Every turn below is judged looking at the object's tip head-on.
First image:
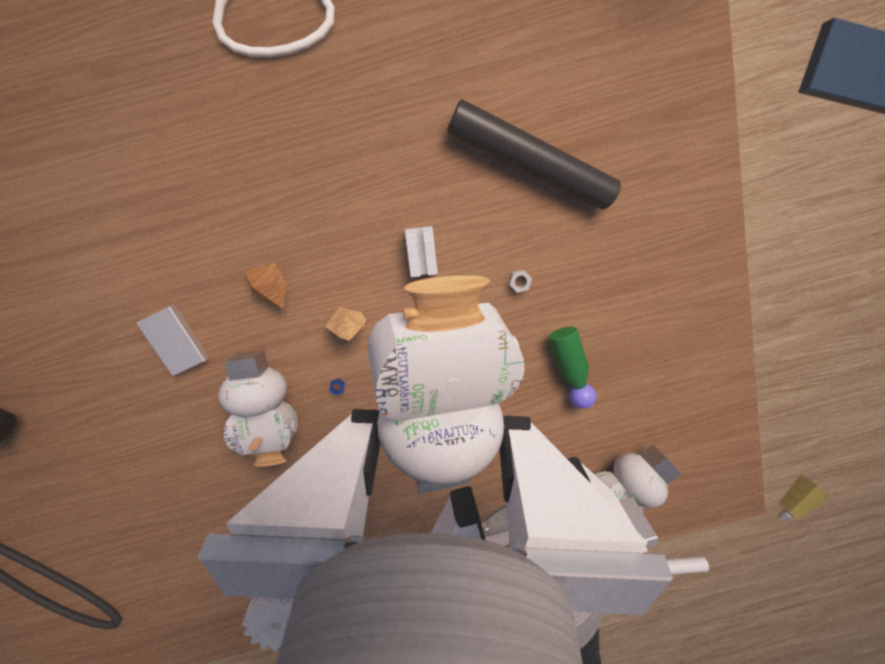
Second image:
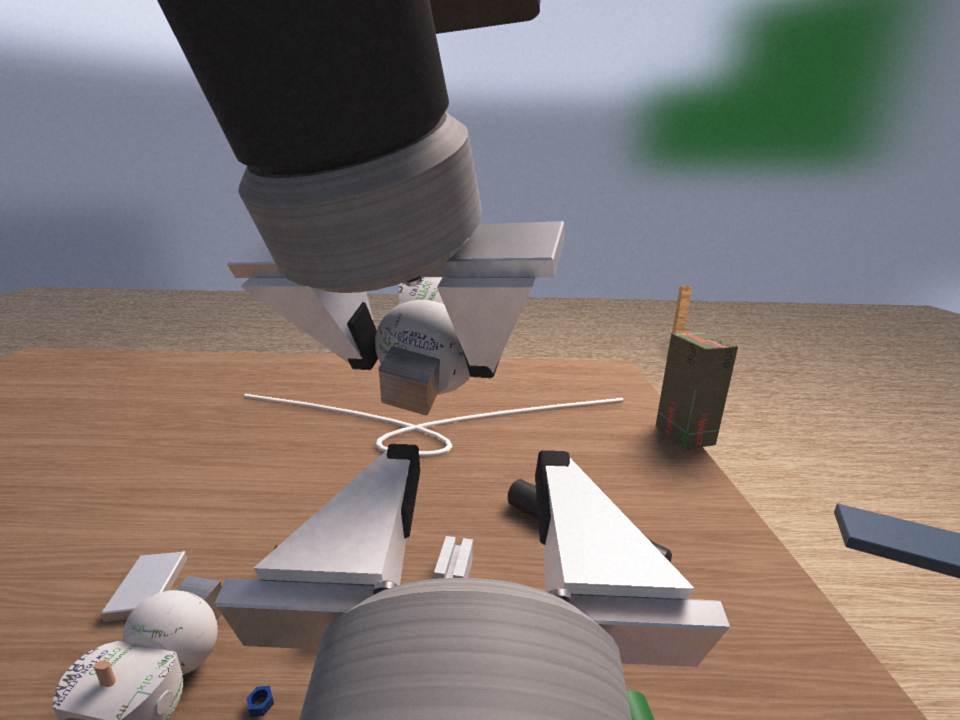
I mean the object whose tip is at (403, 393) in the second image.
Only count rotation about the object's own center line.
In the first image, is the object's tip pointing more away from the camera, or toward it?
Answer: away

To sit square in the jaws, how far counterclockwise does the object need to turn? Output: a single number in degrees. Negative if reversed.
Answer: 16

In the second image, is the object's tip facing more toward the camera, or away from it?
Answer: toward

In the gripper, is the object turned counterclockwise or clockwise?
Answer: clockwise
